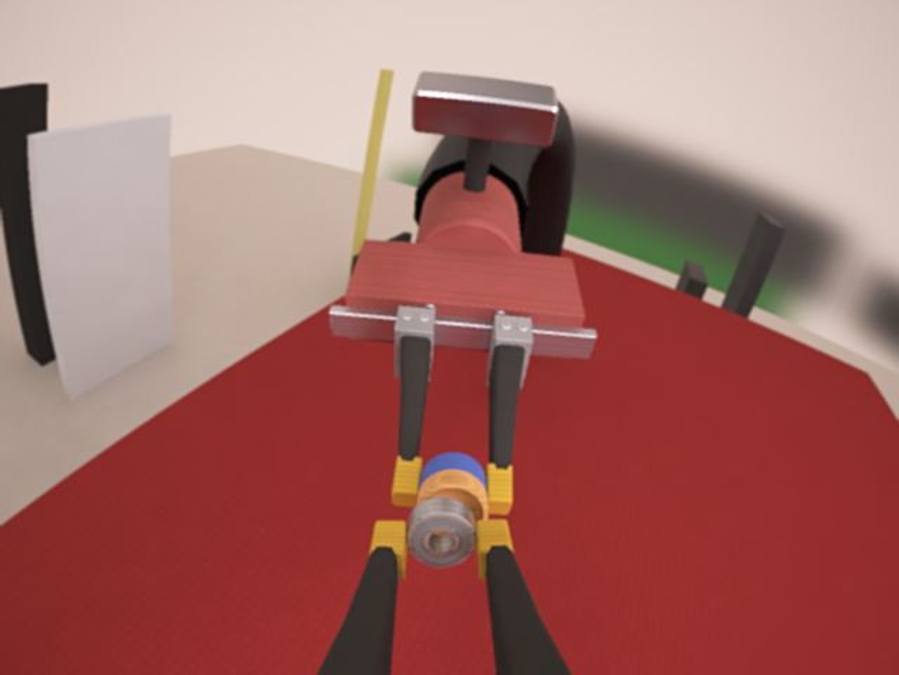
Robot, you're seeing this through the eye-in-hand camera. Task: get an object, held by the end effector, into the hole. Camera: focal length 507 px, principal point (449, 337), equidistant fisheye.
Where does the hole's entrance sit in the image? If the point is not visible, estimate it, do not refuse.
(451, 514)

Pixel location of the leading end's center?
(441, 525)

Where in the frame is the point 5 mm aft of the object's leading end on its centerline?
(441, 534)

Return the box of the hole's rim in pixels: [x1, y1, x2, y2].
[420, 487, 483, 540]

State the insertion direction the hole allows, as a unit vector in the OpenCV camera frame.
[0.02, -0.22, 0.97]

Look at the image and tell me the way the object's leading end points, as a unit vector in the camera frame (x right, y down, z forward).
[-0.02, -0.23, 0.97]

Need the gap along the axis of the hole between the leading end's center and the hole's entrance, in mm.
12.2

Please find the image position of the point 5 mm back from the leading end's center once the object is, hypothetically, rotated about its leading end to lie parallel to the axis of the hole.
(440, 534)

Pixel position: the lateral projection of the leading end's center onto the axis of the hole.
(451, 535)

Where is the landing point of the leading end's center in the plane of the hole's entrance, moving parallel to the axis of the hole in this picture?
(442, 505)

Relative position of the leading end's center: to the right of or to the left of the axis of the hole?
Left

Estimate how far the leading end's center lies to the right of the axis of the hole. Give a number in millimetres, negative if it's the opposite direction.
-3.3

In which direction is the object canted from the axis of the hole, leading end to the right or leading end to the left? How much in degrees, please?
2 deg left

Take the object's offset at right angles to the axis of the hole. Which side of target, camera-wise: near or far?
Near.
